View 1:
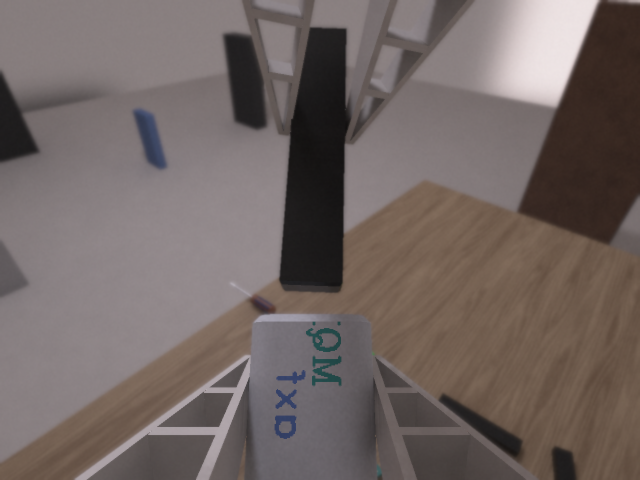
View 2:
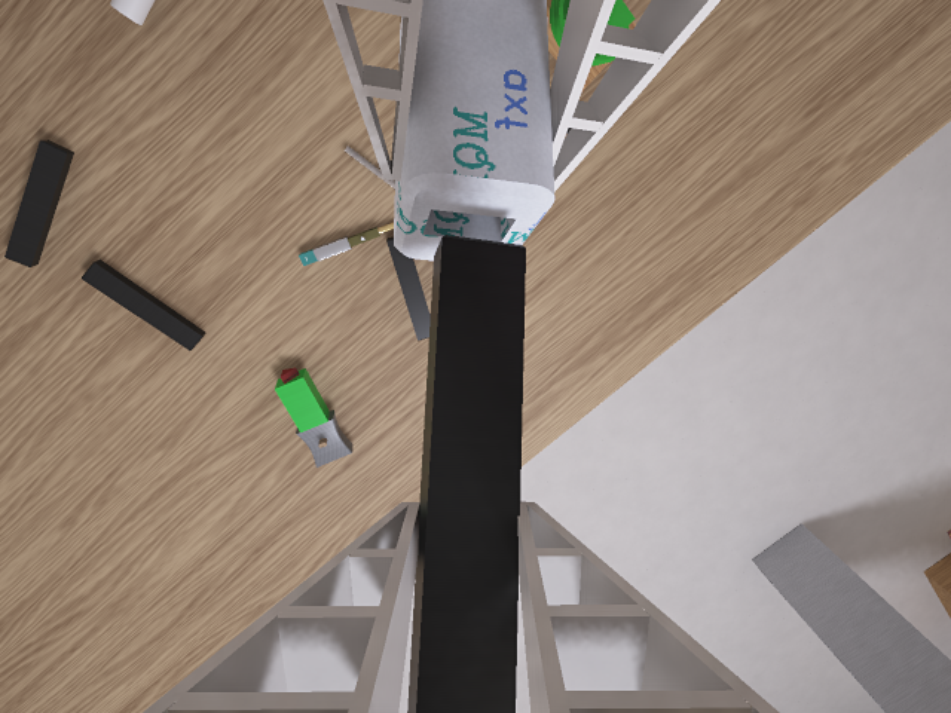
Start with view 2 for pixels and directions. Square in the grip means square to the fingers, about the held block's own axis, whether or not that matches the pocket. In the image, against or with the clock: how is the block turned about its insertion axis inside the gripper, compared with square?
with the clock
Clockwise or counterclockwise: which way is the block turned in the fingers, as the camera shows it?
clockwise
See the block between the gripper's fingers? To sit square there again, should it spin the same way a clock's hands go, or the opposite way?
It should spin the opposite way to a clock's hands, by 13°.
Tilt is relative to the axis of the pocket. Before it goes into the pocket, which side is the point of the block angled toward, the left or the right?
It's angled toward the right.
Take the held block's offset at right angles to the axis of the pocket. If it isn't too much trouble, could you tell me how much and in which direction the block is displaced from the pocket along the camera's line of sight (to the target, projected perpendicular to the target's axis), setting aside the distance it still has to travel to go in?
6 mm toward the camera
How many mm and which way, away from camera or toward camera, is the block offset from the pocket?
6 mm toward the camera.
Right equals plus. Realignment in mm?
-2 mm
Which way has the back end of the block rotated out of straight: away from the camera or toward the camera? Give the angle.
Away from the camera, 2°
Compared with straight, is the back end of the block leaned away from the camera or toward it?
Away from the camera
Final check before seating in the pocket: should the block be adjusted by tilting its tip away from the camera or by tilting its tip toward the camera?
It should be adjusted by tilting its tip 2° away from the camera.
